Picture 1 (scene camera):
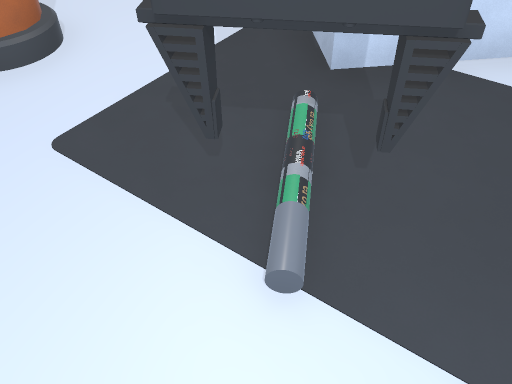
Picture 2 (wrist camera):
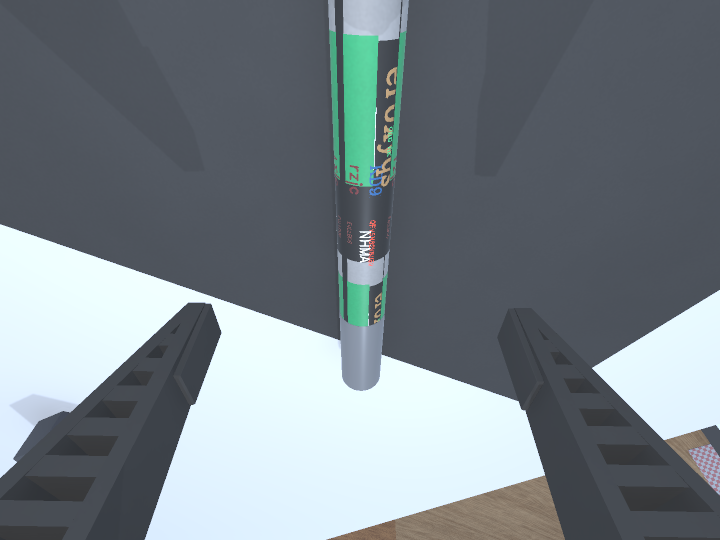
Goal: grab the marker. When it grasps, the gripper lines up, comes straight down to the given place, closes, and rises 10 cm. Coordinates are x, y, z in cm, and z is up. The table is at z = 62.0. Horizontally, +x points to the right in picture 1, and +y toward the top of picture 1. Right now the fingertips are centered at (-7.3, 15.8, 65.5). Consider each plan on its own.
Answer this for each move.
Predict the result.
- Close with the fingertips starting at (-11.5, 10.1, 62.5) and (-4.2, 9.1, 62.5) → It's held firmly, and lifts cleanly.
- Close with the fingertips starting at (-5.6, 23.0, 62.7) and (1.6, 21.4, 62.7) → A finger hits the marker on the way in.
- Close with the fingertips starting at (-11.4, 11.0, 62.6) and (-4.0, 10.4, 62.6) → It's held firmly, and lifts cleanly.
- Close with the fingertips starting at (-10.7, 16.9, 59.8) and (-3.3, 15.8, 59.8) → A finger hits the table on the way in.
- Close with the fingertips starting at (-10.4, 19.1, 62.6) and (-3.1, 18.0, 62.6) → It's held firmly, and lifts cleanly.
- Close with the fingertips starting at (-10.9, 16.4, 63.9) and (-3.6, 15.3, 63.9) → The fingers miss it, and close on air.
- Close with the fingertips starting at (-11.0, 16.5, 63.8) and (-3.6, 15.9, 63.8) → The fingers miss it, and close on air.
